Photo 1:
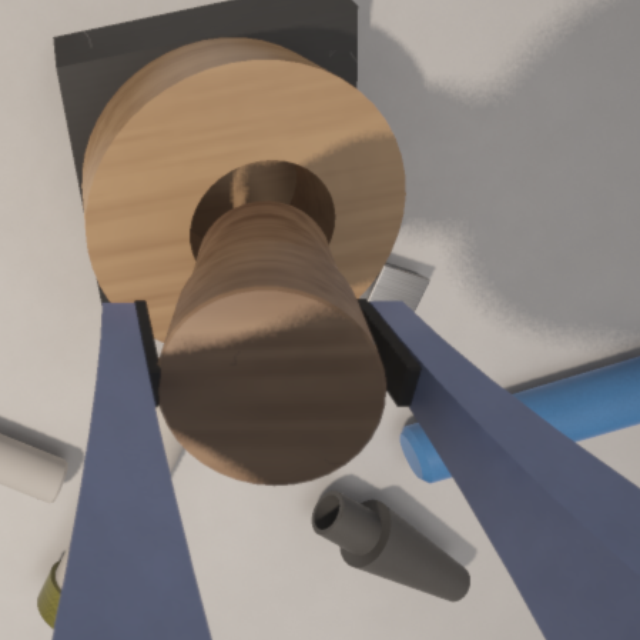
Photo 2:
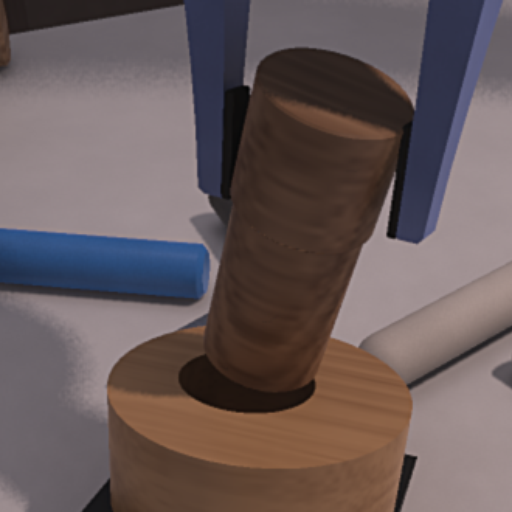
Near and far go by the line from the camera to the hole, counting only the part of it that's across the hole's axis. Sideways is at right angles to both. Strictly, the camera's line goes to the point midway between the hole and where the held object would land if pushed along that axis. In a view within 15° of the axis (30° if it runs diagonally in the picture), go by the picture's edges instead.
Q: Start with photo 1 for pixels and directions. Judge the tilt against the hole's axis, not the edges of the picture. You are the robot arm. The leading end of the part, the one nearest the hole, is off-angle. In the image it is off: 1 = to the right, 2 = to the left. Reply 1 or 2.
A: 1

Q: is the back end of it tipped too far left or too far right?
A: left

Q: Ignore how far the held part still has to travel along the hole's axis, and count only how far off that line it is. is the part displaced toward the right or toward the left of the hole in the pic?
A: toward the left

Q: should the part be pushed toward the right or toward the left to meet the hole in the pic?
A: toward the right

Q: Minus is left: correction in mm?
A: 3.8 mm

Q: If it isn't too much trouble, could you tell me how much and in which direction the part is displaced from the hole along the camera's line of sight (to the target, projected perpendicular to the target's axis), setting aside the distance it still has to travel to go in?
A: 5.5 mm away from the camera

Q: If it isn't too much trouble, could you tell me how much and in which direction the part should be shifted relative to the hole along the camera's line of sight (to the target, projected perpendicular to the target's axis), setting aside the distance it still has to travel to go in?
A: 5.5 mm toward the camera

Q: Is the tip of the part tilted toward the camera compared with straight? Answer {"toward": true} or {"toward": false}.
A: {"toward": false}

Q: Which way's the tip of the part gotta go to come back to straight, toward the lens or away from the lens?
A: Toward

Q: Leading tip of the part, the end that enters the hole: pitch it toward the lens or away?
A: Toward the lens
